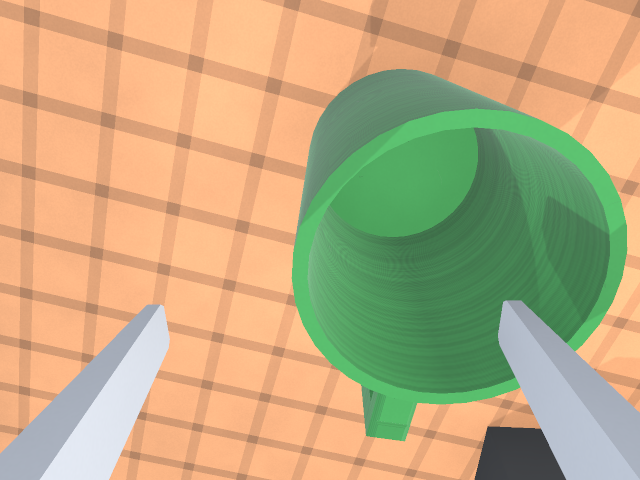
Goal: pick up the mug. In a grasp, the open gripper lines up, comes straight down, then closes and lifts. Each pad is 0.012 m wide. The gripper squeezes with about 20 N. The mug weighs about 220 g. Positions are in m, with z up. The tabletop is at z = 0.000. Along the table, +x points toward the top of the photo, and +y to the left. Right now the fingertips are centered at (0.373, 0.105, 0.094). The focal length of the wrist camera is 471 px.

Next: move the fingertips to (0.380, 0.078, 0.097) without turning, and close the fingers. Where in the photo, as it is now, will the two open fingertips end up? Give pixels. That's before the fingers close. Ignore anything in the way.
(270, 307) and (624, 303)

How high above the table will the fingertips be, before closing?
0.097 m

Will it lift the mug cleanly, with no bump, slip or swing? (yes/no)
yes

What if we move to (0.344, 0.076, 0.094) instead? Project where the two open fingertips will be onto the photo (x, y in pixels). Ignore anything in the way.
(285, 415) and (590, 413)

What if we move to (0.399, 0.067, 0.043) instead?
(321, 168) and (578, 163)

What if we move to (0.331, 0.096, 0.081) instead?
(227, 414) and (493, 412)

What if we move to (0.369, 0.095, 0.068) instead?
(227, 286) and (502, 282)

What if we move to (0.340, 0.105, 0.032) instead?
(226, 306) and (434, 303)

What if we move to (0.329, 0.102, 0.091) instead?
(198, 445) and (482, 443)

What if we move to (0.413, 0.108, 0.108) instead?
(96, 186) and (543, 178)

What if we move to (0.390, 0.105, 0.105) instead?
(140, 288) and (530, 283)
